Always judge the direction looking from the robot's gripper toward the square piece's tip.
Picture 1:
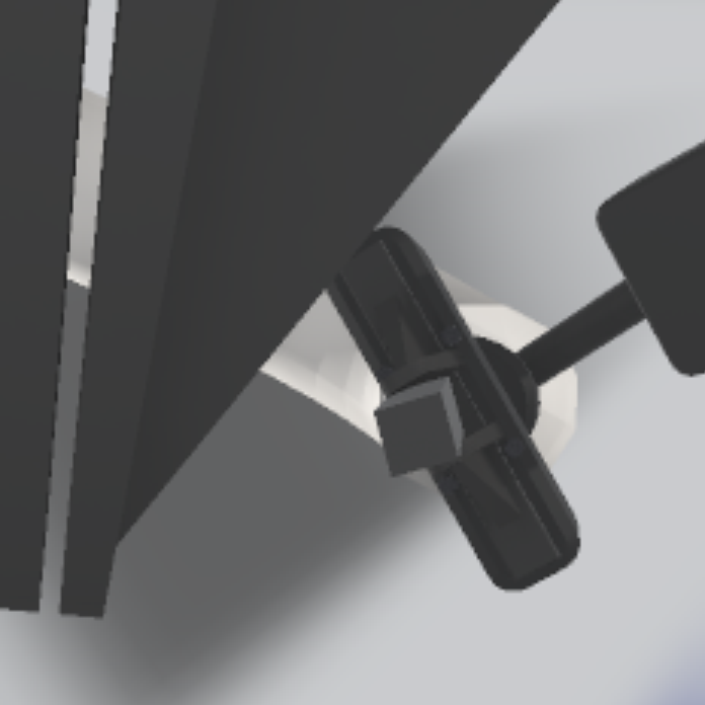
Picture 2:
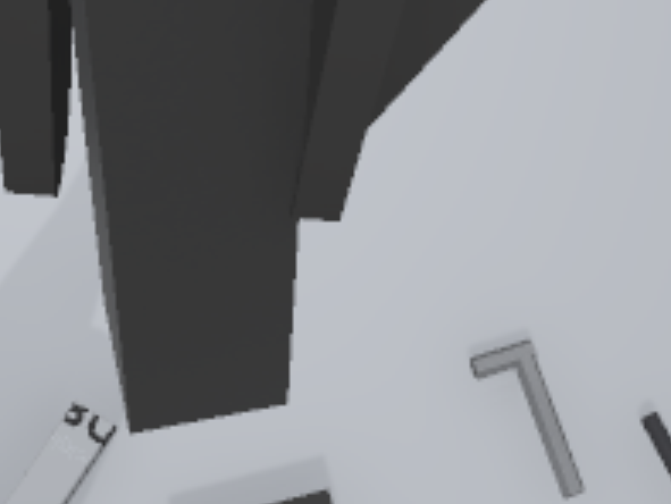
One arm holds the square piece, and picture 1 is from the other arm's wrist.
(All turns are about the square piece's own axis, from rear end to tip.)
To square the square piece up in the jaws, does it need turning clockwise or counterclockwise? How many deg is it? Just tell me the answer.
clockwise, 15°

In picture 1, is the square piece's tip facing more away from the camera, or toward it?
toward

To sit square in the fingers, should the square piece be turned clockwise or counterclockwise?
clockwise
